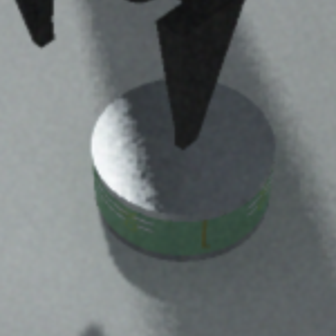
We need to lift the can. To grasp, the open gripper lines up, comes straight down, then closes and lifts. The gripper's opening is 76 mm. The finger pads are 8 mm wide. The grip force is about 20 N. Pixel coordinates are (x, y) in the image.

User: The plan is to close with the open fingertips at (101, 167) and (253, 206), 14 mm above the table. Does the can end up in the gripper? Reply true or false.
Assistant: false
